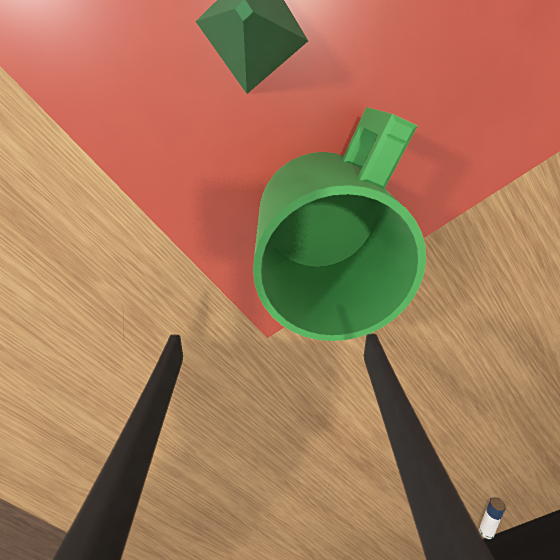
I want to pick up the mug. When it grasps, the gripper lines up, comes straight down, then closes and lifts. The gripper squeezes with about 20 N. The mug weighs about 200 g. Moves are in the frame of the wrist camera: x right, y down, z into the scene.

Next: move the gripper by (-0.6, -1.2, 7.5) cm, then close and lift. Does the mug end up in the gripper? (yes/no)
no
